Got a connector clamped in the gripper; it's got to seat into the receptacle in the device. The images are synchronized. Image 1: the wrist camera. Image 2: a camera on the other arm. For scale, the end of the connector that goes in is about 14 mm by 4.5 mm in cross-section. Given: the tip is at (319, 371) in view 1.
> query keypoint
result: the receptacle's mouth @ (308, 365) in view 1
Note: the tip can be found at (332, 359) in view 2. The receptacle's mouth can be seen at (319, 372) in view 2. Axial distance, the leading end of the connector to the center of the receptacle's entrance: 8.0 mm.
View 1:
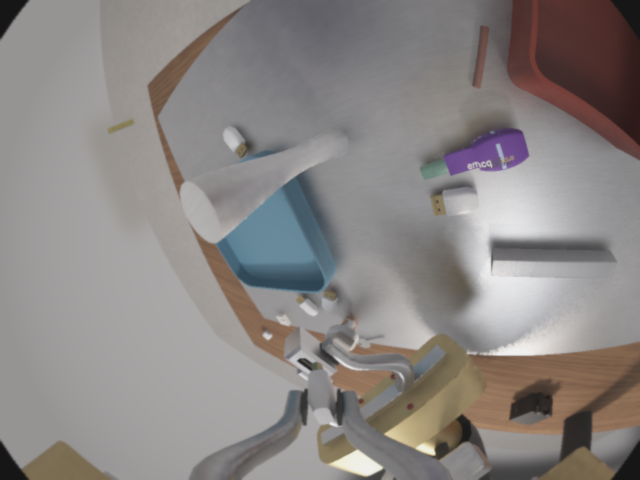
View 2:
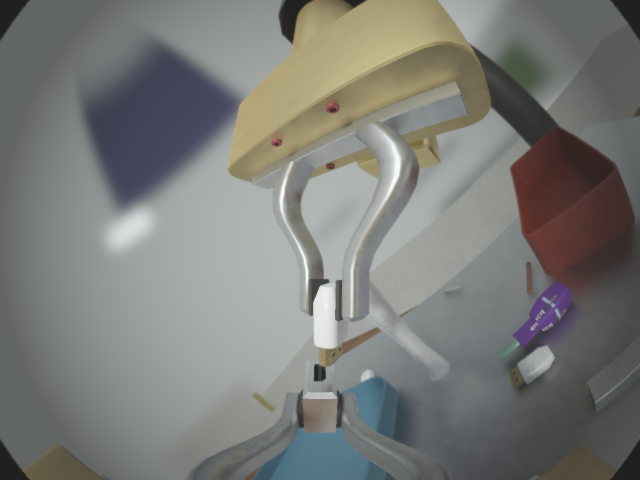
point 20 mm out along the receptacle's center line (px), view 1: (311, 389)
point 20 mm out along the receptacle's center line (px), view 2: (319, 332)
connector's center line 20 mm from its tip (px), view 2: (332, 315)
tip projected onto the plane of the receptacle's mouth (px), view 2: (331, 375)
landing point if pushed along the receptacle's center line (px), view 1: (318, 362)

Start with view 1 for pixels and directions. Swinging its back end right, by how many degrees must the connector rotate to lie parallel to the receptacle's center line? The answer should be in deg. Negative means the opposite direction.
3

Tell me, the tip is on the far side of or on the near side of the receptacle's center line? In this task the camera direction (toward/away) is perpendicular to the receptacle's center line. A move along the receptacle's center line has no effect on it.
near side

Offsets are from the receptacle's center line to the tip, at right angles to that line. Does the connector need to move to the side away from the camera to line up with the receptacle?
Yes

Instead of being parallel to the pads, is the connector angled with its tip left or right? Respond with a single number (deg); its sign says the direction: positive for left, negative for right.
4

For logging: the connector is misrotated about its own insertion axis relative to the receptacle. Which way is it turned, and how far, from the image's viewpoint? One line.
clockwise 28 degrees

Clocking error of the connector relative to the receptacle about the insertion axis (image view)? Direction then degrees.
CW 28 deg

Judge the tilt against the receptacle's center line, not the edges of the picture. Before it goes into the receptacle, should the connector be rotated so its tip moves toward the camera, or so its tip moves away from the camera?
It should be rotated so its tip moves toward the camera.

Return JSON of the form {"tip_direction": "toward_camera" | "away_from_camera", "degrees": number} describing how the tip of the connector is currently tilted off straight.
{"tip_direction": "away_from_camera", "degrees": 2}

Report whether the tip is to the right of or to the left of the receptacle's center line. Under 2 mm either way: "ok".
right

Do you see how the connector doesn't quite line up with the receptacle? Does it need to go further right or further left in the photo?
It needs to go further left.

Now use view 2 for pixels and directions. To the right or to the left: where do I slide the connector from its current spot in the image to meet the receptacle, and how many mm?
To the left, 5.1 mm

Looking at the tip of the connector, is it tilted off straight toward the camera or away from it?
Toward

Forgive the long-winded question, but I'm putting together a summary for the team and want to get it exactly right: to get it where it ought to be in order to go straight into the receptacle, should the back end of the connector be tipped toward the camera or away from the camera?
Toward
